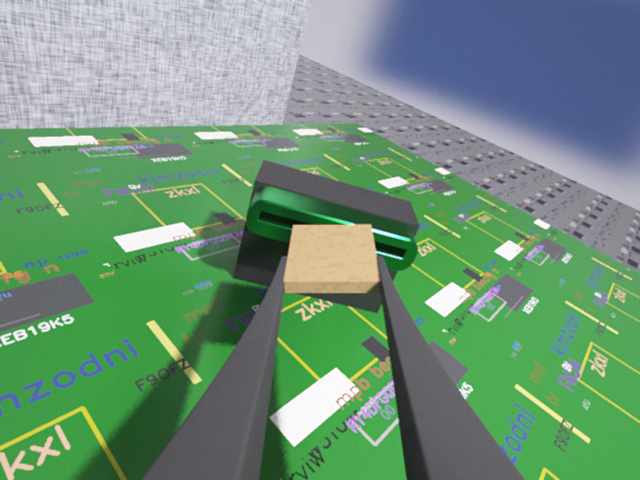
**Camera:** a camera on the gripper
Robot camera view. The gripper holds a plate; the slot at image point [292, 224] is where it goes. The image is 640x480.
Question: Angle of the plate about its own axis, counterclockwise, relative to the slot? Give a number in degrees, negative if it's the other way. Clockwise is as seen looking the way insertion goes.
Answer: 17
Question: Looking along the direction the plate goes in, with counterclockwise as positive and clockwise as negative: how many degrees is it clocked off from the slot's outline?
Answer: 17°
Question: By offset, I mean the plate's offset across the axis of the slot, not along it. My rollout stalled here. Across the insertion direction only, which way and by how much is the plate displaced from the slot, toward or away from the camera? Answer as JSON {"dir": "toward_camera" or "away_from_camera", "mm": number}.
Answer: {"dir": "toward_camera", "mm": 14}
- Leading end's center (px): x=332, y=230
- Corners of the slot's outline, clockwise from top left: x=260, y=210, x=326, y=228, x=323, y=237, x=257, y=220
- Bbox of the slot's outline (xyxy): [257, 210, 326, 237]
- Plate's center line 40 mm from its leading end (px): x=332, y=275
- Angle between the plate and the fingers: 0°
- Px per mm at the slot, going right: 1.7
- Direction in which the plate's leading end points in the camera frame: [0.02, -0.51, 0.86]
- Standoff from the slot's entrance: 26 mm
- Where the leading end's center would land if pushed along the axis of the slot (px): x=332, y=207
